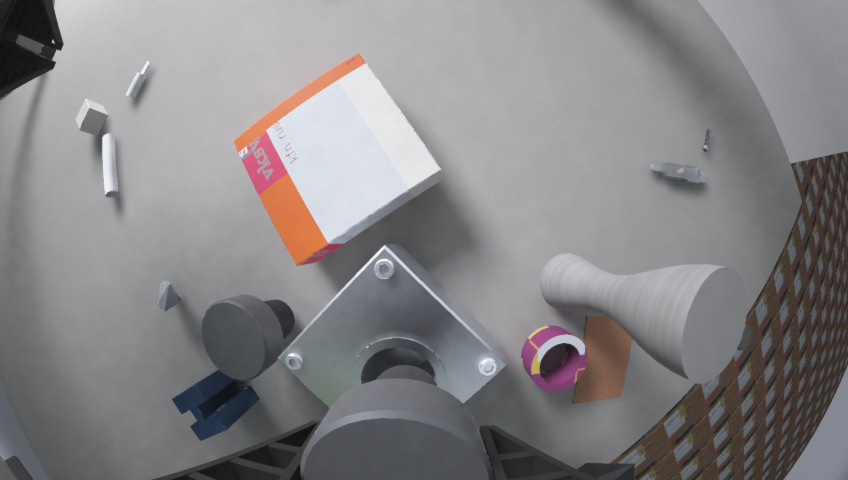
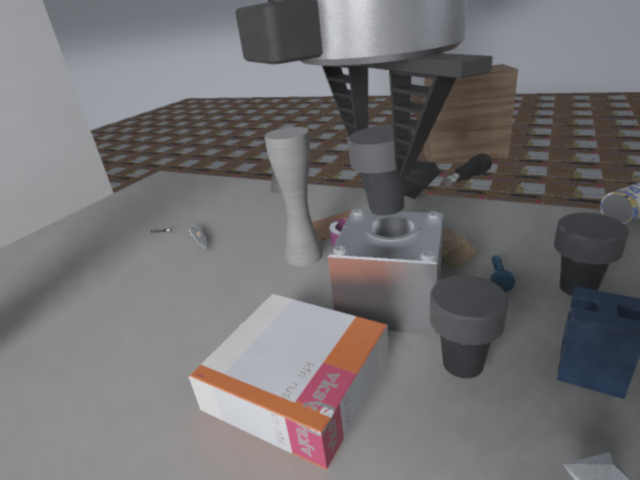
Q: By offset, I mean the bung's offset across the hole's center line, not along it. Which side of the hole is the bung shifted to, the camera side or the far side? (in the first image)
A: The camera side, 1.6 mm.
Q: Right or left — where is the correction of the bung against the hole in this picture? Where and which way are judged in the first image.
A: Left
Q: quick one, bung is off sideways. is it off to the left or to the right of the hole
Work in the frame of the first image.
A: to the right
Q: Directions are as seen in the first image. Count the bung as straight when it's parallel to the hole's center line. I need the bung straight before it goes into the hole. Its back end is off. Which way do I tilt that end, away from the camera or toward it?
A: Away from the camera.
